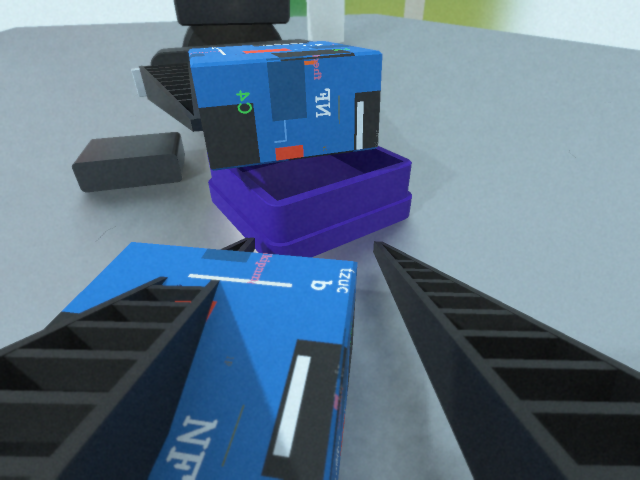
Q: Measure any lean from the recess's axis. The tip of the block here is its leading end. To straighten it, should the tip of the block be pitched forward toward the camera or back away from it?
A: The tip should be pitched back away from the camera.
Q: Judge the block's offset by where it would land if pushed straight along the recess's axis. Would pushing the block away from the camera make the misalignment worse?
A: No
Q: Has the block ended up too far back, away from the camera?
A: No
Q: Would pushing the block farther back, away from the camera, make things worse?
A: No
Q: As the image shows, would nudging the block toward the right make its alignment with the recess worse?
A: No
